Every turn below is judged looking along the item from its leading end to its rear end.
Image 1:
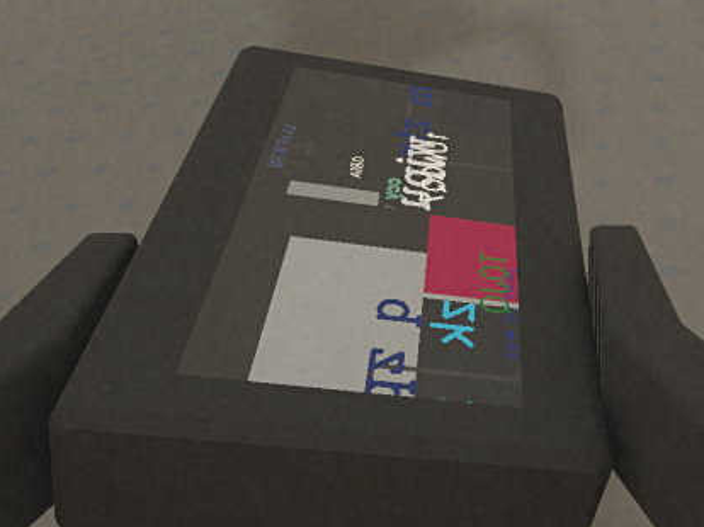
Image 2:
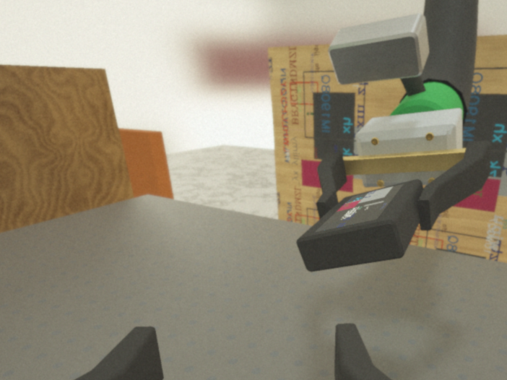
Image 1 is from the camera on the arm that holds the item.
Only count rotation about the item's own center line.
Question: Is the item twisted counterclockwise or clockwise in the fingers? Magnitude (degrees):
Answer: 11.5° counterclockwise
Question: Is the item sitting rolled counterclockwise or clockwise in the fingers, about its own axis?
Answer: counterclockwise
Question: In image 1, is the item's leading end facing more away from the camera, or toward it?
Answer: away
